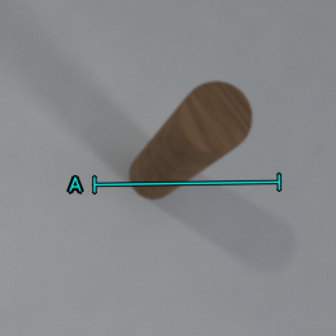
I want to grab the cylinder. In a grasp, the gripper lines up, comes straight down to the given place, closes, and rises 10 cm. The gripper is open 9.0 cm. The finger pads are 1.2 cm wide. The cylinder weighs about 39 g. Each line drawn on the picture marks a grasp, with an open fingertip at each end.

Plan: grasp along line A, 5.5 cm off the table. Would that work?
No.
